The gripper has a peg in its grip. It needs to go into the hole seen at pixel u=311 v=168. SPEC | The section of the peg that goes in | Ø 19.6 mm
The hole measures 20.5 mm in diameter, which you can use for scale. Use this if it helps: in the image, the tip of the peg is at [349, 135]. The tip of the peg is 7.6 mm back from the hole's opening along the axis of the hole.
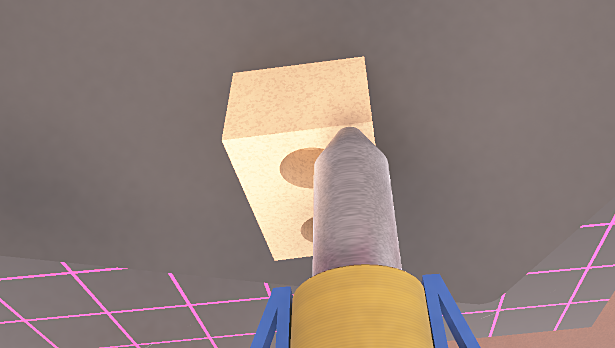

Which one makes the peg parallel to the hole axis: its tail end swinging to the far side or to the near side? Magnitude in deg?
1 deg to the far side
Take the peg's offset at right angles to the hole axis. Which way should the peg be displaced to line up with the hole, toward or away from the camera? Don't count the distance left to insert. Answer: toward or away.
away
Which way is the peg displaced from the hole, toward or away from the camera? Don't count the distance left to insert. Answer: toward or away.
toward
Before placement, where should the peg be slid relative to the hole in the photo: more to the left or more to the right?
It should be slid more to the left.
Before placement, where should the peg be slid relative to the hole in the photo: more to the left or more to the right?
It should be slid more to the left.
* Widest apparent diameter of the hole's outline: 64 px
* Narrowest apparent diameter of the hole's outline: 41 px
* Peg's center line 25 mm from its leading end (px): [353, 210]
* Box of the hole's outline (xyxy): [279, 147, 343, 188]
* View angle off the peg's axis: 47 deg
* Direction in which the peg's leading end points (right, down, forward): [-0.07, -0.68, 0.73]
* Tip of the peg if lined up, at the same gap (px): [311, 187]
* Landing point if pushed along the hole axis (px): [347, 116]
